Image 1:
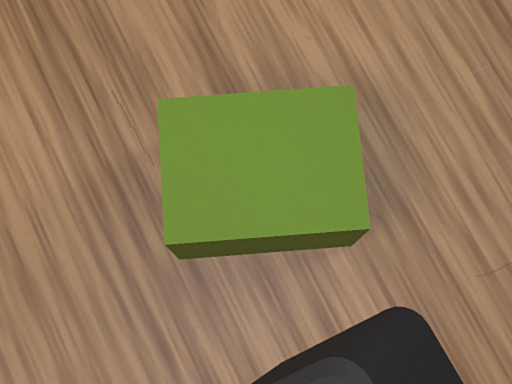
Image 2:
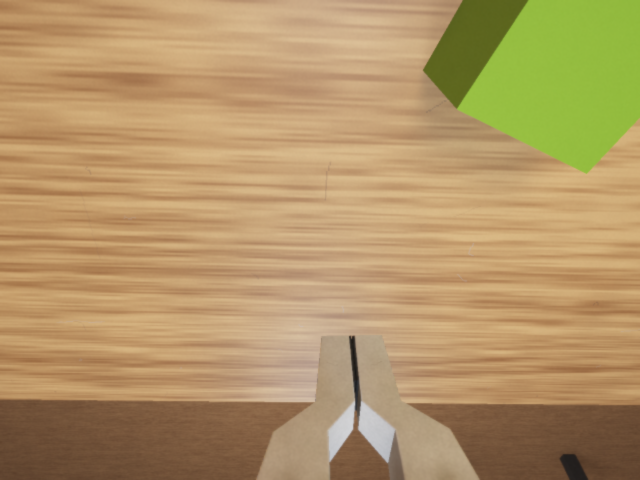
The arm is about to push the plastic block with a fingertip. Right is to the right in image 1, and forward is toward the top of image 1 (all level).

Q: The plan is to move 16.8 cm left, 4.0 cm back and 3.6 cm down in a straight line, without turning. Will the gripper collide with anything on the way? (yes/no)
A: no
